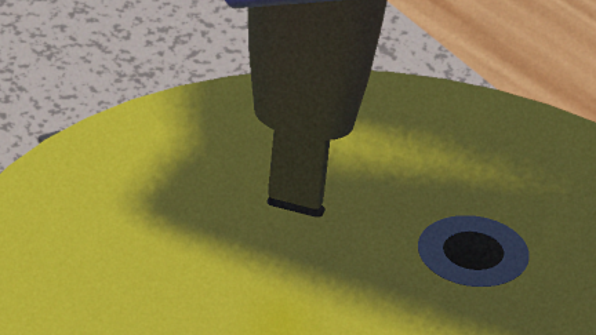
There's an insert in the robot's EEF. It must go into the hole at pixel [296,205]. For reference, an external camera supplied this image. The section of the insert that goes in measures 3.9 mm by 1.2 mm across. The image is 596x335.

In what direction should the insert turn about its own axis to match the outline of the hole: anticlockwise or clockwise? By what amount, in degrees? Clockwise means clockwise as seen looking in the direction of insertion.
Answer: 0.0 degrees
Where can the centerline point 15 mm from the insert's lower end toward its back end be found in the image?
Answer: (313, 23)
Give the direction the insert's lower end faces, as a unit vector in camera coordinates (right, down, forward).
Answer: [-0.09, 0.76, 0.65]
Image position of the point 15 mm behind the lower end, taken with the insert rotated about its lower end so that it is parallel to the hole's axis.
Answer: (313, 23)
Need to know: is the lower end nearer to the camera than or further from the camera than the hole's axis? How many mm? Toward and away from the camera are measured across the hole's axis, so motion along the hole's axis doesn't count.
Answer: nearer, 5.6 mm
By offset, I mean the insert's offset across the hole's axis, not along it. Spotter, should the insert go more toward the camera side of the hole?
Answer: No
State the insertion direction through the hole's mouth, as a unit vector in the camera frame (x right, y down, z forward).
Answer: [-0.09, 0.76, 0.65]
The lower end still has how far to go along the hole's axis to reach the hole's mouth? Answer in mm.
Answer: 5.0 mm
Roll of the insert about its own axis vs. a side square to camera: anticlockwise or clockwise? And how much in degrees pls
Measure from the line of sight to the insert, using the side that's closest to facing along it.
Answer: clockwise, 13.4 degrees
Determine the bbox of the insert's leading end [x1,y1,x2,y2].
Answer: [266, 187, 324, 210]
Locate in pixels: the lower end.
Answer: (295, 199)
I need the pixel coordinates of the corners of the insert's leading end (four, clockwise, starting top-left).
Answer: (271, 187), (324, 201), (319, 210), (266, 197)
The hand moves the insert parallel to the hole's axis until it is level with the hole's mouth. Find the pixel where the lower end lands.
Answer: (289, 253)
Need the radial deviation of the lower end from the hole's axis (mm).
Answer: 5.6 mm
